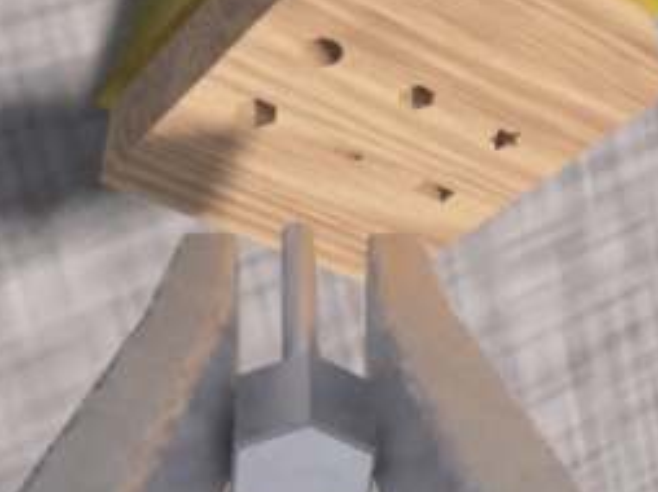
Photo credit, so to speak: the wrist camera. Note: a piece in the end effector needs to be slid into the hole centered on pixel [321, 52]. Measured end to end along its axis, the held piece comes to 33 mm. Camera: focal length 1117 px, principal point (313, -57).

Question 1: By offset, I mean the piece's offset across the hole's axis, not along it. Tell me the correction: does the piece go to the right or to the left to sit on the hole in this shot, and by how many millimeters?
To the right, 3 millimeters
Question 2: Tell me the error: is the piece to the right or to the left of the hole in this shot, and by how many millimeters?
To the left, 3 millimeters
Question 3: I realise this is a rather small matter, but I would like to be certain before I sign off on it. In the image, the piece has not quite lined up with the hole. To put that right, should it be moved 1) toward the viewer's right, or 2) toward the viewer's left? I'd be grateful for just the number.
1
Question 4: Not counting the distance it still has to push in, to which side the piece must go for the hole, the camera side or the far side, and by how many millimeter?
To the camera side, 10 mm.
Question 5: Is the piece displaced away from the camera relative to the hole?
Yes
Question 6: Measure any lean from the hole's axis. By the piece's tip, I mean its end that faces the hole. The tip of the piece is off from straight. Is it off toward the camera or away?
away
